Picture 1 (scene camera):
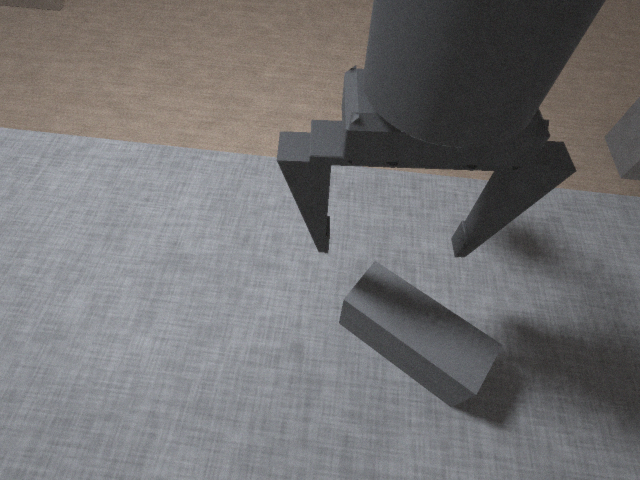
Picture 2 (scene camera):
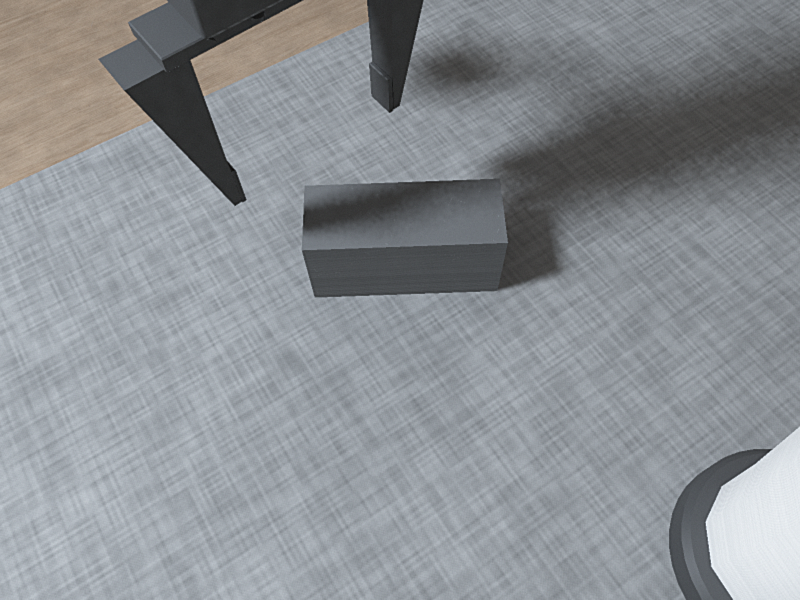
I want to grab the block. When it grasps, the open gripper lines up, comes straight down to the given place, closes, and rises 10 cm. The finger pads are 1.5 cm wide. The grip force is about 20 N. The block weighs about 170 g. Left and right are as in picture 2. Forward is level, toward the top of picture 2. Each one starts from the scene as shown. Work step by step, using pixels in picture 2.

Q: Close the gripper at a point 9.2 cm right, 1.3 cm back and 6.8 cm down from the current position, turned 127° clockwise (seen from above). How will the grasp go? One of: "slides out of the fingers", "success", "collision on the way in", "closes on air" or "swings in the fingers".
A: Open fingertips: (488, 186) and (501, 312)
Their height above the table: 1.4 cm
Way in: clear.
The fingers overlap it by 3.5 cm from their tips.
Width at the pads: 3.8 cm
Once gripped, the pads press on it head-on.
Weight: about 170 g
Center of mass: (404, 240), 4.9 cm horizontally from the middle of where it's gripped
The pads can hold that.
Answer: success

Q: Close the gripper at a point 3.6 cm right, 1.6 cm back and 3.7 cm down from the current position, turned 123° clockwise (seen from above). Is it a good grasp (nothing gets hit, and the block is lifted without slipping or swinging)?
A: Open fingertips: (383, 156) and (399, 288)
Their height above the table: 4.5 cm
Way in: clear.
The fingers overlap it by 0.4 cm from their tips.
Width at the pads: 3.9 cm
Once gripped, the pads press on it head-on.
Weight: about 170 g
Center of mass: (404, 240), 0.6 cm horizontally from the middle of where it's gripped
The pads can hold that.
Answer: Yes.

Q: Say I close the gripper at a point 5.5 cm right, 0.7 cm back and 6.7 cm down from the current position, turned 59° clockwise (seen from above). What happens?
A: Open fingertips: (359, 215) and (498, 257)
Their height above the table: 1.5 cm
Way in: a finger hits the block at (505, 224).
Answer: A finger hits the block on the way in.

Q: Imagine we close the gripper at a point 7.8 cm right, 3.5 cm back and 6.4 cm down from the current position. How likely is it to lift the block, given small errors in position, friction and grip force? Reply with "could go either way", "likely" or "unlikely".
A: Open fingertips: (413, 320) and (529, 236)
Their height above the table: 1.8 cm
Way in: clear.
The fingers overlap it by 3.1 cm from their tips.
They meet a corner or a slope.
That's too steep for friction to hold.
Answer: unlikely

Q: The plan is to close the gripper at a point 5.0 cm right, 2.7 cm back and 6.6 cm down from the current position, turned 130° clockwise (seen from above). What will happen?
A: Open fingertips: (417, 336) and (419, 205)
Their height above the table: 1.6 cm
Way in: clear.
The fingers overlap it by 3.3 cm from their tips.
Width at the pads: 3.9 cm
Once gripped, the pads press on it head-on.
Weight: about 170 g
Center of mass: (404, 240), 0.8 cm horizontally from the middle of where it's gripped
The pads can hold that.
Answer: It's held firmly, and lifts cleanly.

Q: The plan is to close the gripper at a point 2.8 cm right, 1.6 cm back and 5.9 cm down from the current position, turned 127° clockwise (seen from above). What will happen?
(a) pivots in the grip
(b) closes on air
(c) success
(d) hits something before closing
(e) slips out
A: Open fingertips: (376, 181) and (379, 309)
Their height above the table: 2.3 cm
Way in: clear.
The fingers overlap it by 2.6 cm from their tips.
Width at the pads: 3.8 cm
Once gripped, the pads press on it head-on.
Weight: about 170 g
Center of mass: (404, 240), 1.4 cm horizontally from the middle of where it's gripped
The pads can hold that.
Answer: c
